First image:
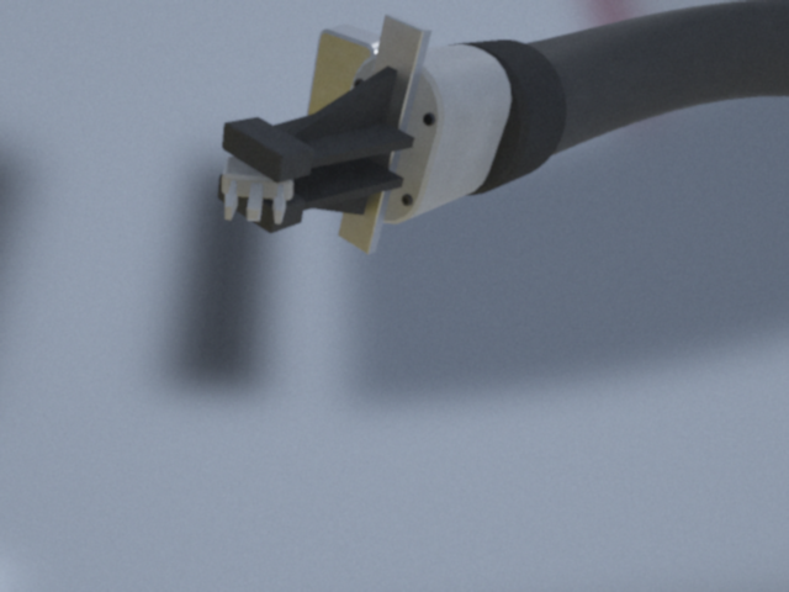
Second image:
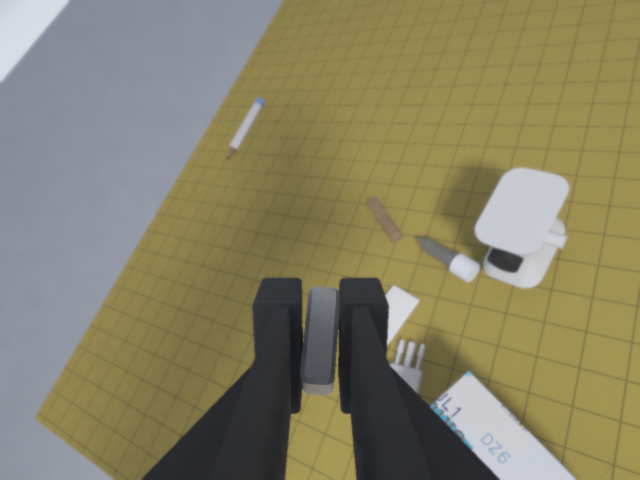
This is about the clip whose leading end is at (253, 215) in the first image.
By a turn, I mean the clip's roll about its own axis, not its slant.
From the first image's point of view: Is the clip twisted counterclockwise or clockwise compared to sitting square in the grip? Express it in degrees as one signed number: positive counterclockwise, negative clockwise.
5
